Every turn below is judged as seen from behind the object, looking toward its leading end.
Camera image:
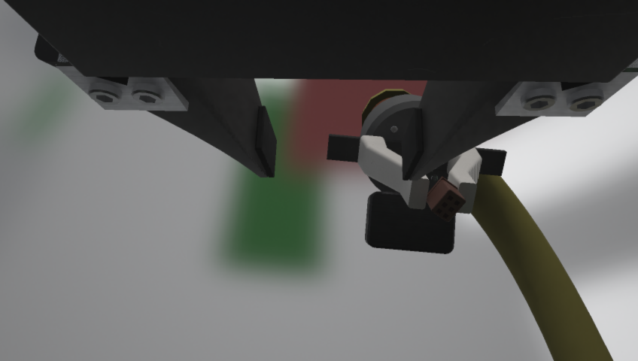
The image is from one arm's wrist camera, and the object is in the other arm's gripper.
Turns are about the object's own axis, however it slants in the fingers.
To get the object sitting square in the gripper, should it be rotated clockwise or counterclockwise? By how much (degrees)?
30.3° clockwise
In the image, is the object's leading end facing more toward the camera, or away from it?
toward
